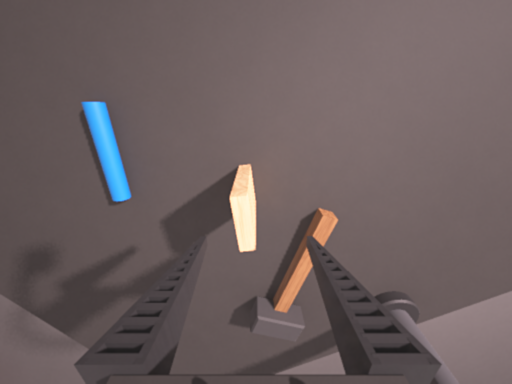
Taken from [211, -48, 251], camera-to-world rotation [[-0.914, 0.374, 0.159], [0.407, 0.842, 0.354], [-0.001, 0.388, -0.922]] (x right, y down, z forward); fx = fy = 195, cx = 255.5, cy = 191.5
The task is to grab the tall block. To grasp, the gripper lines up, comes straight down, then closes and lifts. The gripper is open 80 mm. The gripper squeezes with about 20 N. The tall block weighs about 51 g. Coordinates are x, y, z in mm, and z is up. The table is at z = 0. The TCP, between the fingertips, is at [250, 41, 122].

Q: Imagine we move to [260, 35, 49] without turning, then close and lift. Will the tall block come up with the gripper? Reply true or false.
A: true
